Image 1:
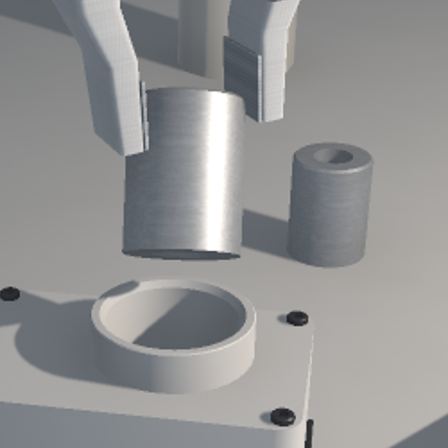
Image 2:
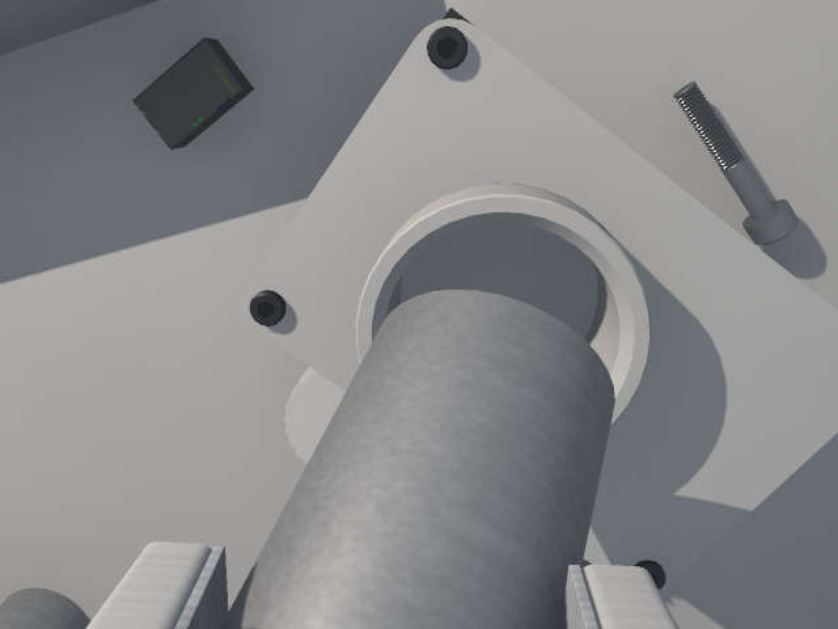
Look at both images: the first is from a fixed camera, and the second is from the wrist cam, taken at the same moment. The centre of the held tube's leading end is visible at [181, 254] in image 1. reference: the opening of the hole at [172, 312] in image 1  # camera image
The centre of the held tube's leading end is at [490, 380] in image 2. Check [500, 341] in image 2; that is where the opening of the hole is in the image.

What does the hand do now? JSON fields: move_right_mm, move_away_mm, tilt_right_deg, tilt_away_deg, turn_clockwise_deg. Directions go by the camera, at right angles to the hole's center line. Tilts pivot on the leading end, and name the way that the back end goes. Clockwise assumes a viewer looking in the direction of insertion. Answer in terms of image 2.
{"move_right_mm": 1.8, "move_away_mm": 1.5, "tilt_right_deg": 17, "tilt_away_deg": -27, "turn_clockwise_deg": 0}
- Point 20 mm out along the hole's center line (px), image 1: [173, 253]
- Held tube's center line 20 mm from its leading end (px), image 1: [183, 188]
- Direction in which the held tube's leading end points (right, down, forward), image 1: [-0.04, 1.00, -0.04]
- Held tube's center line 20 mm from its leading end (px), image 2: [446, 499]
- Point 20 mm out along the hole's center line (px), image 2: [502, 390]
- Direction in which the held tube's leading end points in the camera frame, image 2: [0.34, -0.68, 0.64]
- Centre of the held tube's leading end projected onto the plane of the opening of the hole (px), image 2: [489, 333]
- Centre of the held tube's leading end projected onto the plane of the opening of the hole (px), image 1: [180, 313]
